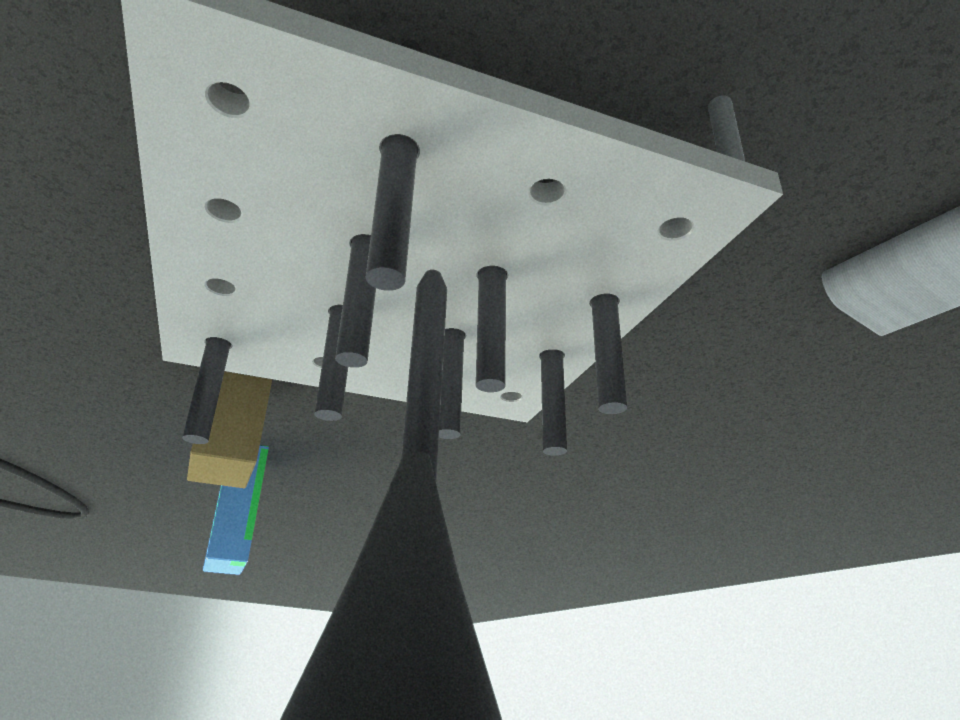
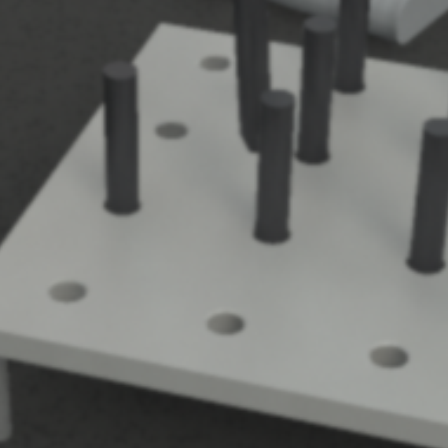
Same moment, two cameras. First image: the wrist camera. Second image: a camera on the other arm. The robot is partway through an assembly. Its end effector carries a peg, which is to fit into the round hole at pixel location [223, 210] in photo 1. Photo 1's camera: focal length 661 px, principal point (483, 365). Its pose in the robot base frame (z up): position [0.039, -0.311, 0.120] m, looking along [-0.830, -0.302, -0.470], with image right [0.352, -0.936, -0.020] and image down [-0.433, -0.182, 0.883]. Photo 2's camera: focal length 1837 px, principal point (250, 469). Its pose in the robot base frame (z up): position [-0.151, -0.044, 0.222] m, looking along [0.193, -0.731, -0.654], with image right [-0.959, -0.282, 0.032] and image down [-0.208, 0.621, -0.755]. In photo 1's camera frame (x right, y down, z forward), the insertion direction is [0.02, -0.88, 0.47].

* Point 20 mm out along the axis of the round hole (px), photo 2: (228, 227)
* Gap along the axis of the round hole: 9 mm
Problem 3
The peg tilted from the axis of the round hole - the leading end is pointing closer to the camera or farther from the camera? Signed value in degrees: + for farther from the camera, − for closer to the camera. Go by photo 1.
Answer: 4
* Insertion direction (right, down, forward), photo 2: [-0.03, 0.76, 0.65]
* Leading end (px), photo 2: (256, 148)
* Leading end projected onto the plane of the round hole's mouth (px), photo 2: (255, 189)
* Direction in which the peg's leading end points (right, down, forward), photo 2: [0.04, 0.75, 0.66]
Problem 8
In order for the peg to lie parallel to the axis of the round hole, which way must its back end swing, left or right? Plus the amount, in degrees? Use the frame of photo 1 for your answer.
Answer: Right, 1 degree
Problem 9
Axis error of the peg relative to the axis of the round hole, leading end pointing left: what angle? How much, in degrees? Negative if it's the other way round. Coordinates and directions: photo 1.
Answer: -1
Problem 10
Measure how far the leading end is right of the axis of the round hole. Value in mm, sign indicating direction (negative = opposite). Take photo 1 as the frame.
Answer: 44
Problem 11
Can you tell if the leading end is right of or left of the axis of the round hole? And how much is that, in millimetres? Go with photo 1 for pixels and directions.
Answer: Right, 44 mm
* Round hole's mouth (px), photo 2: (225, 322)
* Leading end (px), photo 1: (433, 275)
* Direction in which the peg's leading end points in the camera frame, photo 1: [0.02, -0.85, 0.53]
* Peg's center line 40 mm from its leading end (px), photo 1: (420, 448)
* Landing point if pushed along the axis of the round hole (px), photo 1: (435, 240)
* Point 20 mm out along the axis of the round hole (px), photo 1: (202, 291)
